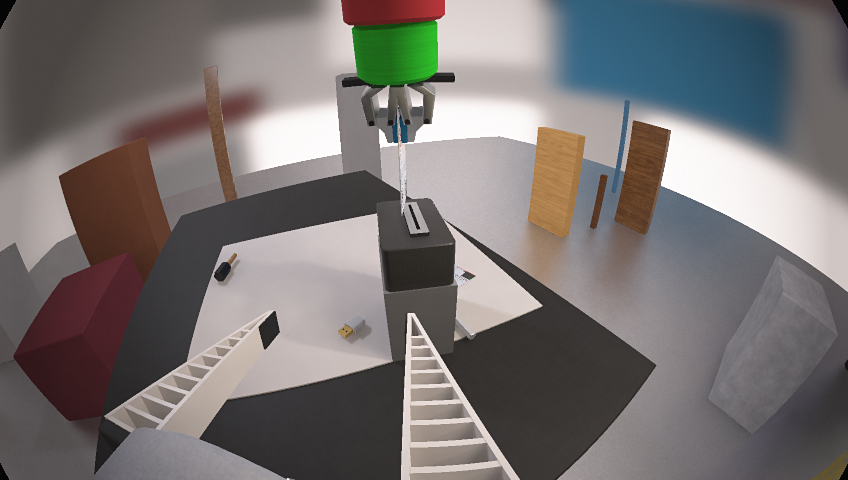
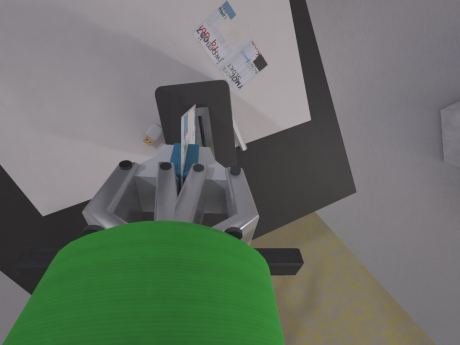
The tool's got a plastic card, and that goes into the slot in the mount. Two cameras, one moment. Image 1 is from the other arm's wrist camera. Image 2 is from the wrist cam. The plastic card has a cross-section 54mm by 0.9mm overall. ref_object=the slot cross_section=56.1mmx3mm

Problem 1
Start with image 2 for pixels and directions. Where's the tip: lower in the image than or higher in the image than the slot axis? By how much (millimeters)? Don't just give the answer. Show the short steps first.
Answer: Tip at (194, 140), slot at (204, 149)
Gap along the axis ≈ 8.3 mm
Pushed straight in, it lands at (194, 138)
Its miss has a component of 11.6 px toward the top of the picture
Scale that way ≈ 1.18 px/mm
Offset = 11.6 / 1.18 = 9.8 mm
Answer: Higher, 9.8 mm
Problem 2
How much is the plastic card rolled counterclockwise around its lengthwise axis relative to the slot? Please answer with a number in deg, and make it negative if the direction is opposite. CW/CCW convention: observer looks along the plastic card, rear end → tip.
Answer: -11
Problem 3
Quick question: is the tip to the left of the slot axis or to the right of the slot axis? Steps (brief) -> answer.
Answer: Tip at (194, 140), slot at (204, 149)
Gap along the axis ≈ 8.3 mm
Pushed straight in, it lands at (194, 138)
Its miss has a component of 9.4 px left
Scale that way ≈ 1.21 px/mm
Offset = 9.4 / 1.21 = 7.8 mm
Answer: Left
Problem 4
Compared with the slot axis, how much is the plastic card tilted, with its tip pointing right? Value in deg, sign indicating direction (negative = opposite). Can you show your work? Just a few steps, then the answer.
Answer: Tip at (194, 140)
50 mm back along its center line: (189, 159)
If it were straight, that would be at (189, 159)
The difference has a component of 0.0 px left
At about 1.79 px/mm, that's 0.0 / 1.79 = 0.0 mm
Its rear end leans asin(0.0 / 50) = 0° that way
Answer: 0
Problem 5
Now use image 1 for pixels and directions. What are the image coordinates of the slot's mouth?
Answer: (413, 215)
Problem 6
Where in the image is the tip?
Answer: (404, 203)
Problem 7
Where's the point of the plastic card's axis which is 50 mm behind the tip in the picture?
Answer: (402, 149)
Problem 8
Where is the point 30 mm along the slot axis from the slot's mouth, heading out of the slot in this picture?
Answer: (412, 183)
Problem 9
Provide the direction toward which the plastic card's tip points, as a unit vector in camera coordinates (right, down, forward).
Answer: [0.01, 0.87, 0.49]
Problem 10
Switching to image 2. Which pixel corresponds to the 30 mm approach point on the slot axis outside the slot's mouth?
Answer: (204, 160)
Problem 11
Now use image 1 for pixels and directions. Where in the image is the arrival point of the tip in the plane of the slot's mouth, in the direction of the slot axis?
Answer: (404, 212)
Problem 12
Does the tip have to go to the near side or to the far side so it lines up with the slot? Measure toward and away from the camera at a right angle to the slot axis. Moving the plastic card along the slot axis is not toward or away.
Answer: Near side
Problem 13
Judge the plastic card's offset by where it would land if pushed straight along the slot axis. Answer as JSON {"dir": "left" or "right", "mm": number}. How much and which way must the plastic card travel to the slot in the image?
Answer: {"dir": "right", "mm": 7.9}
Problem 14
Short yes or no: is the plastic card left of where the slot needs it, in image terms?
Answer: Yes
